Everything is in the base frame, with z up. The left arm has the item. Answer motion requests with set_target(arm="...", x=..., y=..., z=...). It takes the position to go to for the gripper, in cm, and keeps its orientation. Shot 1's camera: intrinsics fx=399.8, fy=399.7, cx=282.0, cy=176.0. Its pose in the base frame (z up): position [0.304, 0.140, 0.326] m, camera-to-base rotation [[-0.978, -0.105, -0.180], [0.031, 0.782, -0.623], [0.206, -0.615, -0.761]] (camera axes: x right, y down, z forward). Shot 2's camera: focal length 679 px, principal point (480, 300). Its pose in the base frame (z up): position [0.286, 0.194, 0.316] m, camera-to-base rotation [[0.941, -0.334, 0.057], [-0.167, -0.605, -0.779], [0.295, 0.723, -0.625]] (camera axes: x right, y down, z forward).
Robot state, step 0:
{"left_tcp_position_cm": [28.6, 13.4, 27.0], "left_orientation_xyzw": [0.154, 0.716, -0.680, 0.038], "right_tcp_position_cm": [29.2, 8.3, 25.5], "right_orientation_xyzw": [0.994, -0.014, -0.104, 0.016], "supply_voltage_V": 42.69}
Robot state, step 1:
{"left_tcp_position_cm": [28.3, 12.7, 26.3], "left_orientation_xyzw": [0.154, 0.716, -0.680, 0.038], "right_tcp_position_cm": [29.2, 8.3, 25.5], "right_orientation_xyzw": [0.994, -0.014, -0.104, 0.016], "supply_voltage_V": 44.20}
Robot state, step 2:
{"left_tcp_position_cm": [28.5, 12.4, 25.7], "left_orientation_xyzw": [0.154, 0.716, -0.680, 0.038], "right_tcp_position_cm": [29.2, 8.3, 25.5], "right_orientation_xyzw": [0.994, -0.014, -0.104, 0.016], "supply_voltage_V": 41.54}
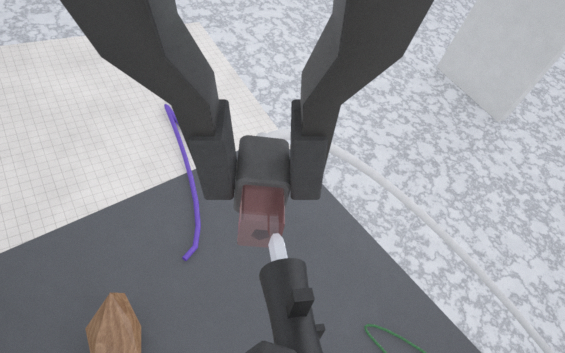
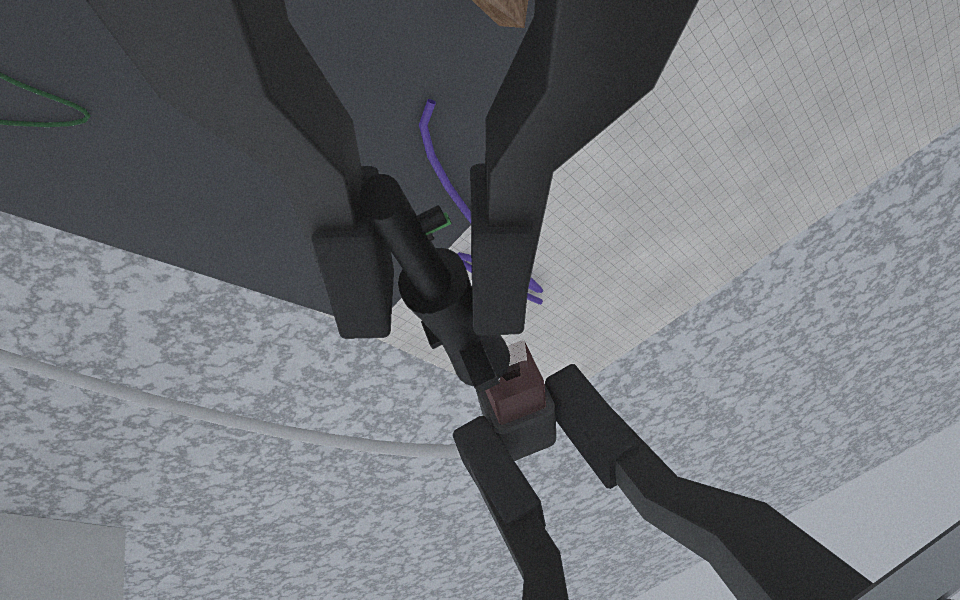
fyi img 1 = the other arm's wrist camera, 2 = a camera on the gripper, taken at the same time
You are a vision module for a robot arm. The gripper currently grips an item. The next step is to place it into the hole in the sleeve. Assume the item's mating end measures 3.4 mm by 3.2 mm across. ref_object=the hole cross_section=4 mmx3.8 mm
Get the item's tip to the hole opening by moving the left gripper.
set_target(arm="left", x=28.8, y=12.4, z=25.6)
